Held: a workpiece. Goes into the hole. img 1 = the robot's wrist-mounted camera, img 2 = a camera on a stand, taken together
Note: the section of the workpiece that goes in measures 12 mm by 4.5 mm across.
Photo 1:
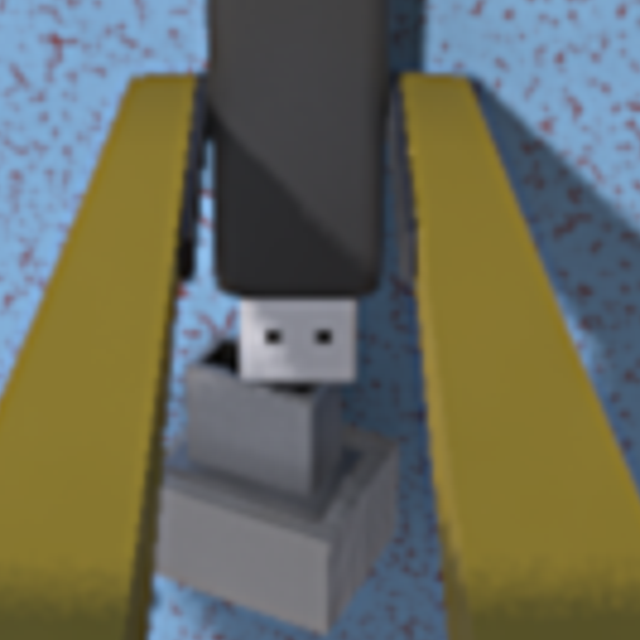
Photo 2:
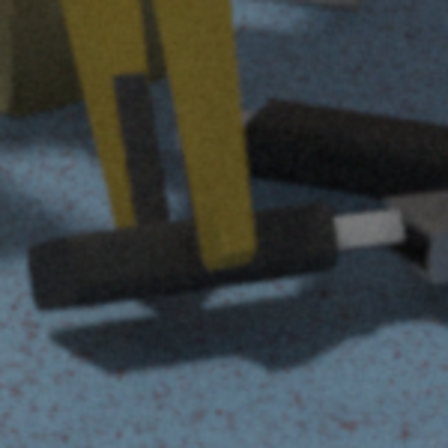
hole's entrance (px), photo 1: [263, 365]
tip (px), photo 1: [298, 368]
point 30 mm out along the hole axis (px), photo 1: [259, 120]
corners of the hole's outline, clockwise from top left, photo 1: [222, 337], [326, 368], [305, 394], [200, 362]
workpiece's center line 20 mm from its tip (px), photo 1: [298, 208]
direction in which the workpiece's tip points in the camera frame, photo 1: [0.00, 0.88, 0.48]
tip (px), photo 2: [383, 230]
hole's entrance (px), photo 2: [406, 241]
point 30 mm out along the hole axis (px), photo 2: [220, 267]
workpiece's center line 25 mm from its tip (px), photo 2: [229, 250]
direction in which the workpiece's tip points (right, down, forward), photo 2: [0.87, -0.15, 0.47]
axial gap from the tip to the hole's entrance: 1 mm
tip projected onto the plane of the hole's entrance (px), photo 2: [391, 229]
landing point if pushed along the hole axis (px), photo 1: [298, 378]
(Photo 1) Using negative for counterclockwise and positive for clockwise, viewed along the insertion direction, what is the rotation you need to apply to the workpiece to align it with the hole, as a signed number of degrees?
+26°
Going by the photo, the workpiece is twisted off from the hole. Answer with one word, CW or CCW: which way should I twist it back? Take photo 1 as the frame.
CW
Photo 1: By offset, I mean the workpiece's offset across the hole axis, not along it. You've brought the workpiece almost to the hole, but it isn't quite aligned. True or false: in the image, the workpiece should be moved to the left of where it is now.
True
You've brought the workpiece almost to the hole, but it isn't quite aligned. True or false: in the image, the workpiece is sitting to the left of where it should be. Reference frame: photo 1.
False
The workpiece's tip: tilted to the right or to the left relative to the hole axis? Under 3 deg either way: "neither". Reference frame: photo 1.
neither
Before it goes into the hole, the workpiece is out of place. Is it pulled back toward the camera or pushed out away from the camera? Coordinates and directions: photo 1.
Pulled back
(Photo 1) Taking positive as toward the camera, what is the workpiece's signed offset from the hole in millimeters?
+2 mm
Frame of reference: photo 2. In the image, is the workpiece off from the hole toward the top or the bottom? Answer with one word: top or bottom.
top
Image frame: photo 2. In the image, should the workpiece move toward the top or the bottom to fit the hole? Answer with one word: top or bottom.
bottom
